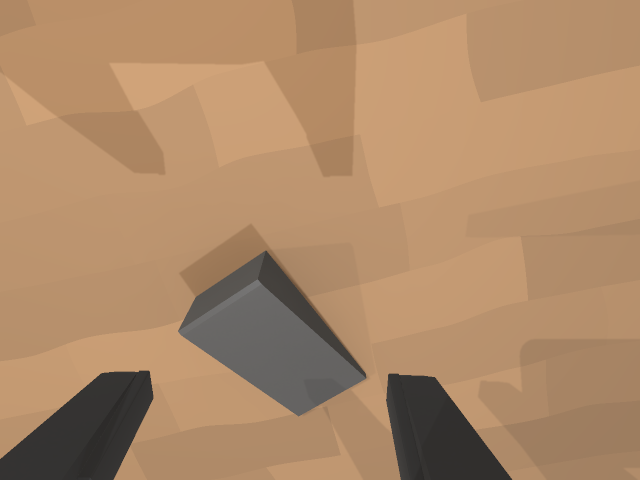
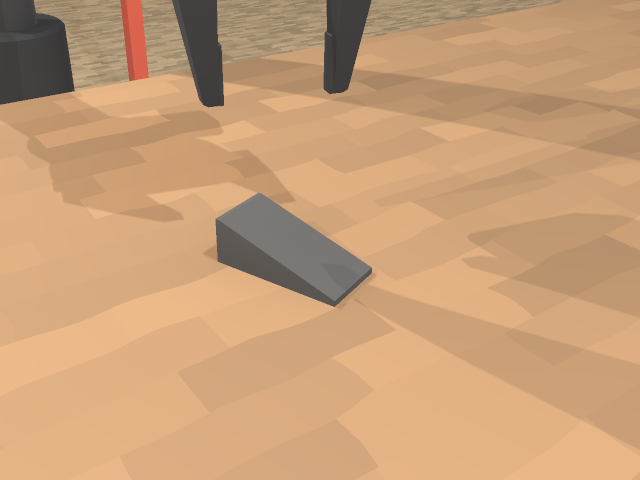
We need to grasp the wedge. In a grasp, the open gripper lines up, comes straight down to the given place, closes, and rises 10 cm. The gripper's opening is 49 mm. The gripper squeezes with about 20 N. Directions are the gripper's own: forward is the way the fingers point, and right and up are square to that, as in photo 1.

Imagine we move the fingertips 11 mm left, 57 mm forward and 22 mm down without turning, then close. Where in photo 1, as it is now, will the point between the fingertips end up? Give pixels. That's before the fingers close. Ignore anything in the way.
[255, 326]

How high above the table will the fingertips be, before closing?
12 mm

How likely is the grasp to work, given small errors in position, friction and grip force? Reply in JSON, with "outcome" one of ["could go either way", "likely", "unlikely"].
{"outcome": "could go either way"}
